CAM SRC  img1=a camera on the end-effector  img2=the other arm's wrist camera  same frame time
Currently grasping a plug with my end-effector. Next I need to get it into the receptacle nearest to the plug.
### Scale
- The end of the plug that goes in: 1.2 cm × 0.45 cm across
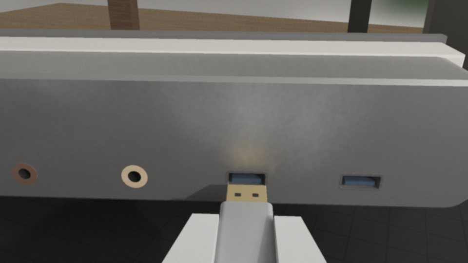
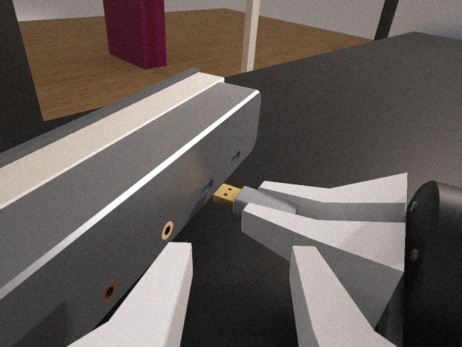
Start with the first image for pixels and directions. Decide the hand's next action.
It's lined up and straight, so slide it straight in.
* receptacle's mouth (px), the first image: (246, 179)
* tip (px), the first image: (246, 190)
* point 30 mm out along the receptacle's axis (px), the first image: (245, 240)
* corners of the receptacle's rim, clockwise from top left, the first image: (227, 172), (265, 173), (265, 186), (227, 185)
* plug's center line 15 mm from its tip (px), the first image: (246, 220)
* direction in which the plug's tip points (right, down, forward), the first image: [0.04, -0.43, 0.90]
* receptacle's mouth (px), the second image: (206, 188)
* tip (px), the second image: (217, 192)
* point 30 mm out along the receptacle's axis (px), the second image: (258, 206)
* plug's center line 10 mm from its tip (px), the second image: (234, 197)
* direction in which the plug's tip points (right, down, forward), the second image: [-0.90, -0.28, 0.32]
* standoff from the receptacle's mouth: 6.6 mm
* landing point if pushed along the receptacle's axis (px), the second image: (207, 188)
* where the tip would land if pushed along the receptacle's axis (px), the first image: (246, 179)
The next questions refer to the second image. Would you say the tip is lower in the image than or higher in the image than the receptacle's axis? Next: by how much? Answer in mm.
0.1 mm higher
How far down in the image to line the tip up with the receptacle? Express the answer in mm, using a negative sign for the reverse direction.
0.1
